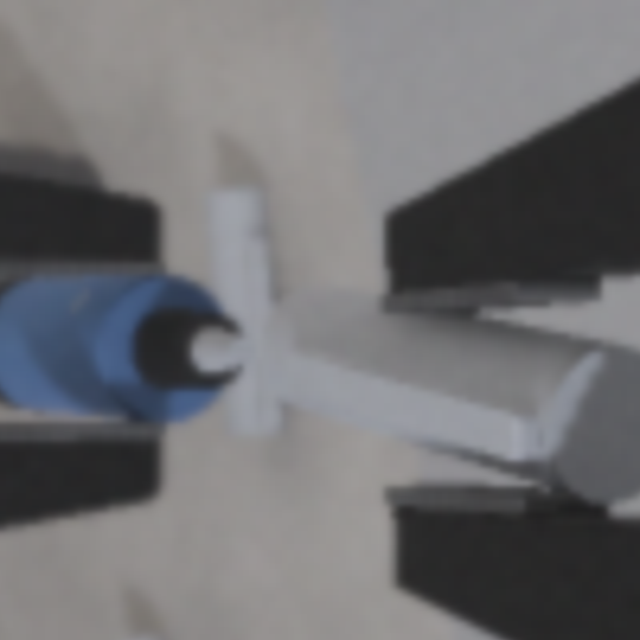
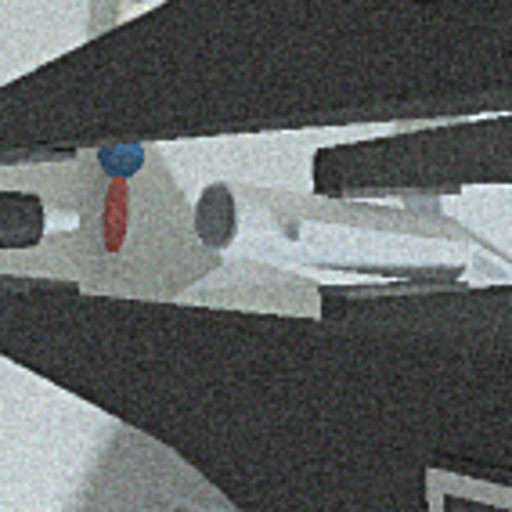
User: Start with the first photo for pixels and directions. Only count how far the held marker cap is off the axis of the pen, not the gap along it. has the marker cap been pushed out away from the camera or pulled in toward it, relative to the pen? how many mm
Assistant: pulled in toward the camera, 3.7 mm

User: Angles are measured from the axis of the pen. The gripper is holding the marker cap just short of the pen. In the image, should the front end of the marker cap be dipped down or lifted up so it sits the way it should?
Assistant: down
